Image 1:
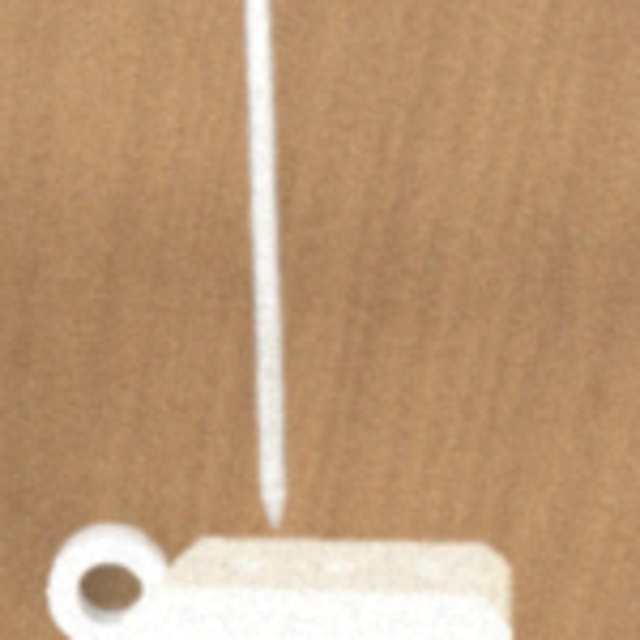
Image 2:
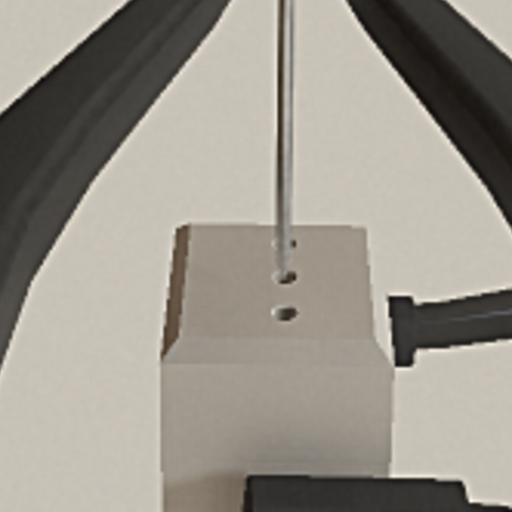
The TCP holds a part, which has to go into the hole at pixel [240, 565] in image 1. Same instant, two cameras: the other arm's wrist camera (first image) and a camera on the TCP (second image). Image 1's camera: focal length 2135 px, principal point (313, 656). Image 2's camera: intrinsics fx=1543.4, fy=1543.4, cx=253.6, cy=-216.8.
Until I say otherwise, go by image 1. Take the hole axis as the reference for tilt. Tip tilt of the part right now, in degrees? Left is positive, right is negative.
-2°
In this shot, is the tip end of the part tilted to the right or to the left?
It's tilted to the right.
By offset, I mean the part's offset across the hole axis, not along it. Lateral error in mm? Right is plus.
2.6 mm
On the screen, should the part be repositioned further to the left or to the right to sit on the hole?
It should be repositioned further to the left.
